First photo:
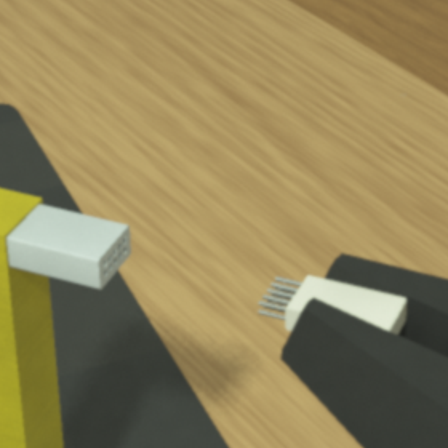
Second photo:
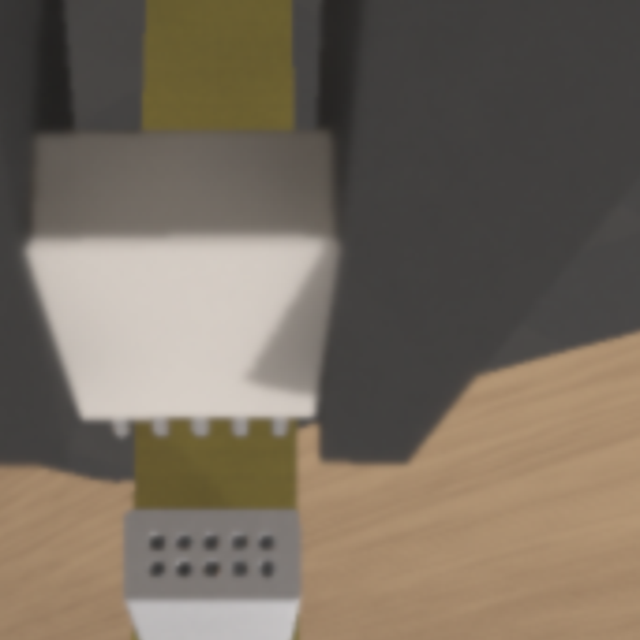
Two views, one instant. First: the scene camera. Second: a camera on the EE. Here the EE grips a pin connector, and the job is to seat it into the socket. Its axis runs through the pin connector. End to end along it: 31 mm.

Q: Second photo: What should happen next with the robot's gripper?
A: It's lined up and straight, so guide it straight in.
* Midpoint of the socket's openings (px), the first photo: [115, 257]
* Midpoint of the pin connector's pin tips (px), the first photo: [267, 295]
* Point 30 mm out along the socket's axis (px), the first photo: [229, 285]
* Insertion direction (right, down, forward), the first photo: [-0.92, -0.18, 0.36]
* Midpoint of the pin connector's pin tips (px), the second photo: [200, 410]
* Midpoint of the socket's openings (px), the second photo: [211, 554]
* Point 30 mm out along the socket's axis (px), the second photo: [205, 457]
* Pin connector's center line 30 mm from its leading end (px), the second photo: [183, 197]
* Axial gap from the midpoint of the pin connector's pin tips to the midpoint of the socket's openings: 39.6 mm
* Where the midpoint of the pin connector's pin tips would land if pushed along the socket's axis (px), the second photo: [210, 552]
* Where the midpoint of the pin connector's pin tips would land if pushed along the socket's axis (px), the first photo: [115, 257]
